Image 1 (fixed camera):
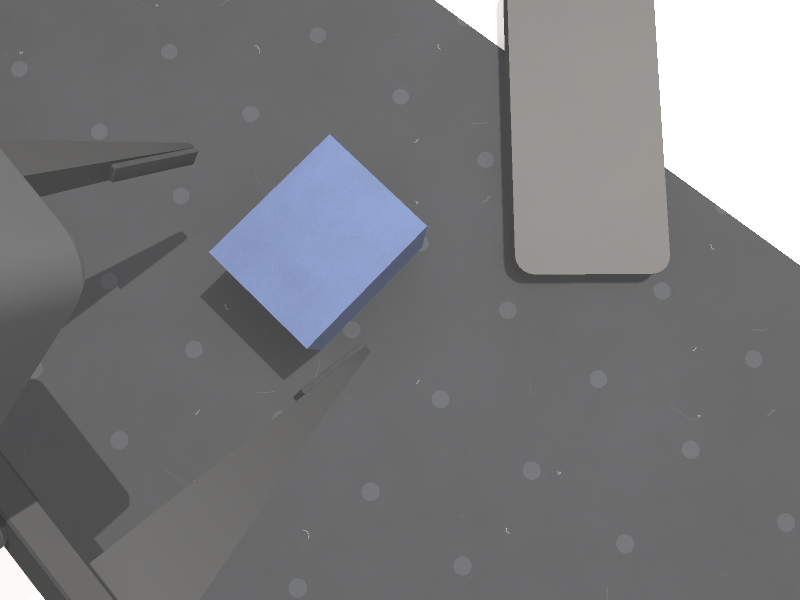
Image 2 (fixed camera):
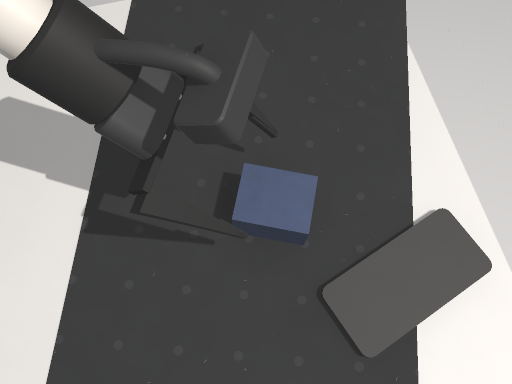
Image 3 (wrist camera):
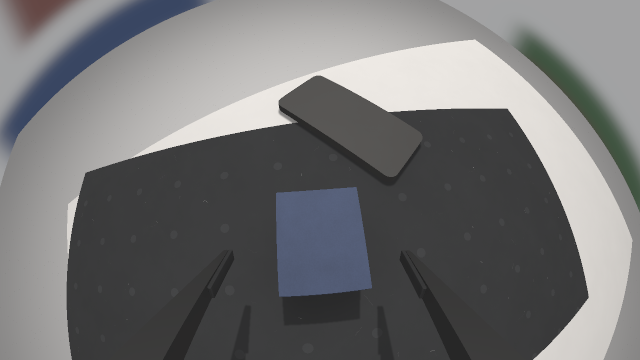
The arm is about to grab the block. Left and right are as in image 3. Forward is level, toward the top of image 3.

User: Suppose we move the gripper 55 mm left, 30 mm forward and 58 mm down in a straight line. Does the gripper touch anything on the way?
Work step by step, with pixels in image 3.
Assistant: Path of the gripper's tip: (316, 257) to (251, 231)
Height above the table: 58 mm to -1 mm
After 25 mm, a finger hits the block at (366, 254).
Answer: Yes.
